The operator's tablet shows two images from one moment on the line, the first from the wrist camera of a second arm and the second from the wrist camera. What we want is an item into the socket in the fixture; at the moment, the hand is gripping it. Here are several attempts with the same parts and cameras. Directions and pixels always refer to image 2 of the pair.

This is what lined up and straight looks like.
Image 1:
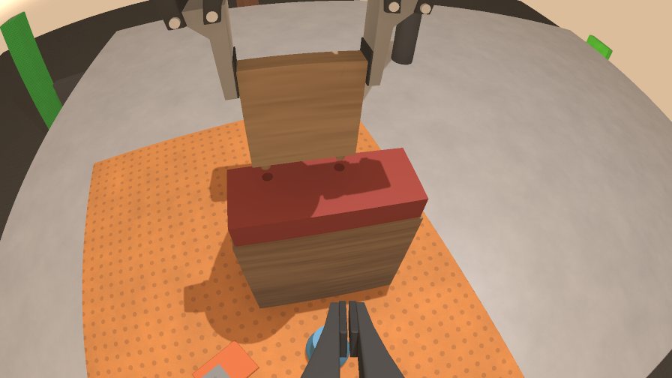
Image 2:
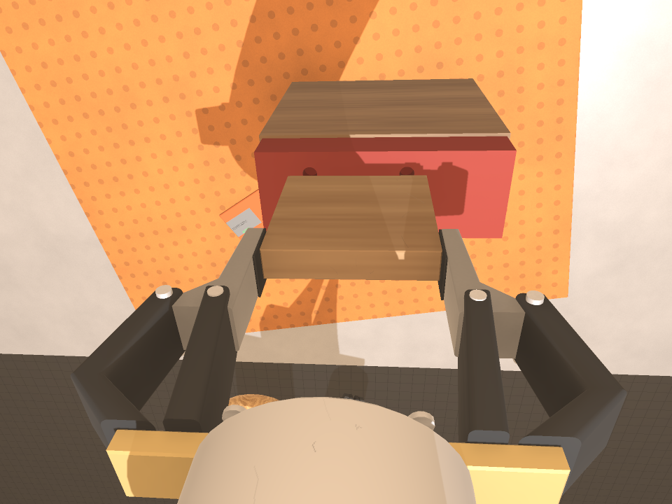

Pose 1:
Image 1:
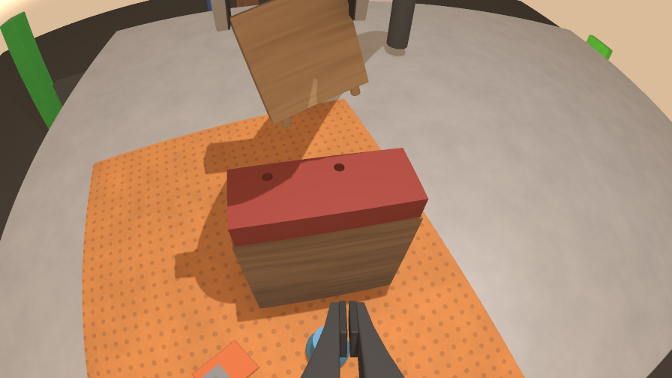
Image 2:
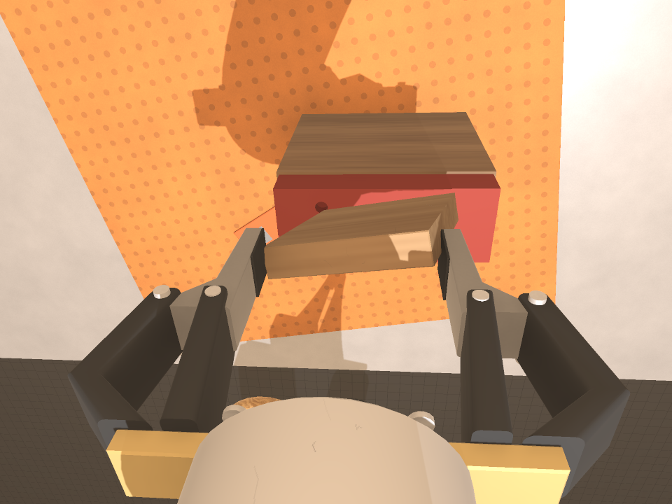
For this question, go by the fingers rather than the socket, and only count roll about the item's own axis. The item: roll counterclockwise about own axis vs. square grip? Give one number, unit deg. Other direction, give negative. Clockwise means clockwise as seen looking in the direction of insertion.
11
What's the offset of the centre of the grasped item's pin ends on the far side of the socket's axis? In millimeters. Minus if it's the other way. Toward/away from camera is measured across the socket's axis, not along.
-15.9
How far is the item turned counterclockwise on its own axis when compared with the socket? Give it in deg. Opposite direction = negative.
13
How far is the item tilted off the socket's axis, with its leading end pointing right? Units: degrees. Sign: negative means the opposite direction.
16
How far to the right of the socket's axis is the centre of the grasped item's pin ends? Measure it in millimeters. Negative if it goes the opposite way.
14.3
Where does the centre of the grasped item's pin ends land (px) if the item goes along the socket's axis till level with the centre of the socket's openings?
(390,180)

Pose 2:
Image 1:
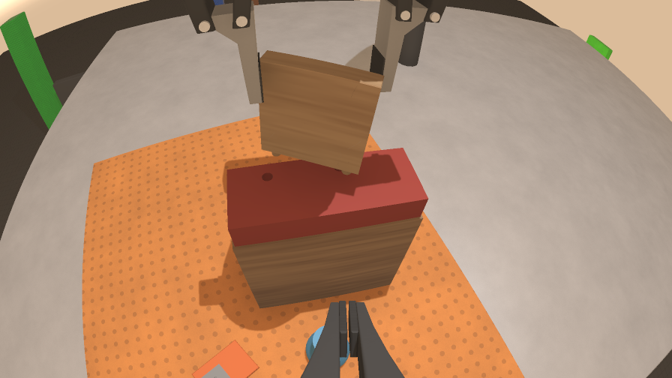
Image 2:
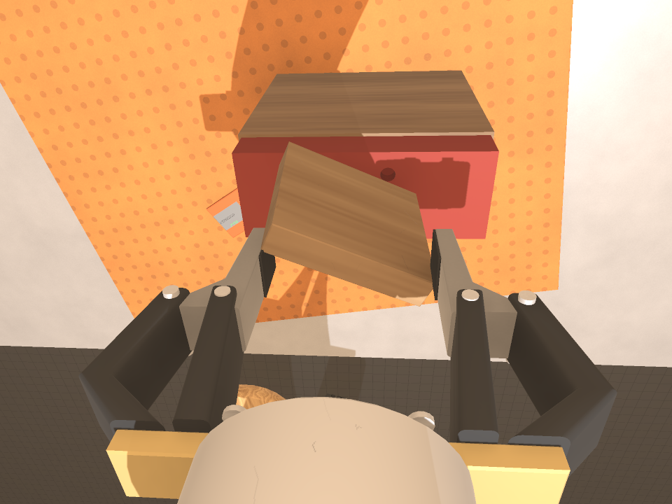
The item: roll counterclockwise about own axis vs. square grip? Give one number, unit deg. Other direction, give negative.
-26
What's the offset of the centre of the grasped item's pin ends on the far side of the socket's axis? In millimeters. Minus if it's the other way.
-4.1
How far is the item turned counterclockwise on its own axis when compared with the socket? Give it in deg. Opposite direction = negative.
-26
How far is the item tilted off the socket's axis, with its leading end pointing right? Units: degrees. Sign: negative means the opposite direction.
-4
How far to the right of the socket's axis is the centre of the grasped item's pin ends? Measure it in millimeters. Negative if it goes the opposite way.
4.6
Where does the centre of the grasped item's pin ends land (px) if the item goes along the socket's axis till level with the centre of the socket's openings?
(349,168)

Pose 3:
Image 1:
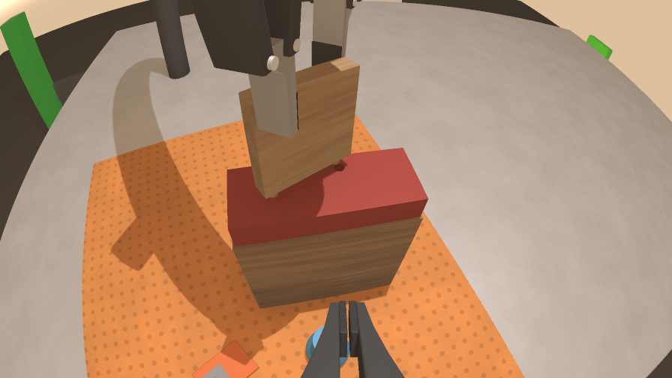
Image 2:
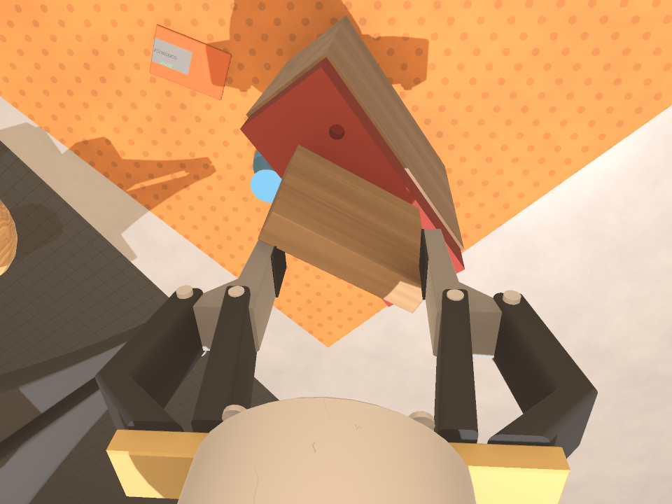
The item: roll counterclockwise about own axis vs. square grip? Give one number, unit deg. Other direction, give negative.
-30
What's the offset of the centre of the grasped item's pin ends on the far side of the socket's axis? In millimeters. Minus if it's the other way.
4.3
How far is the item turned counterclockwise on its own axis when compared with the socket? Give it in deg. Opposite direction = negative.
26
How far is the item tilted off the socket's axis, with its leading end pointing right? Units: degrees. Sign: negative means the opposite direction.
-1
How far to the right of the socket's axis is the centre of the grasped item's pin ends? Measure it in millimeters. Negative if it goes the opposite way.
-5.0
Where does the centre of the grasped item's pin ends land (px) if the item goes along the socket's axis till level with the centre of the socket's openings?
(354,179)
